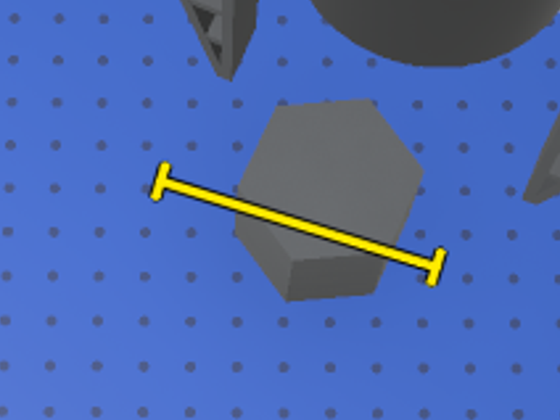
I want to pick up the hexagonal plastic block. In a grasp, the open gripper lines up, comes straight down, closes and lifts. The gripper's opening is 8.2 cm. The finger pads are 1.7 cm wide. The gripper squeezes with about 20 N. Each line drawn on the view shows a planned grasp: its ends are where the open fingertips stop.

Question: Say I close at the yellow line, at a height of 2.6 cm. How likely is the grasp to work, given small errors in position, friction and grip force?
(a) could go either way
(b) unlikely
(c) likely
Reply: c
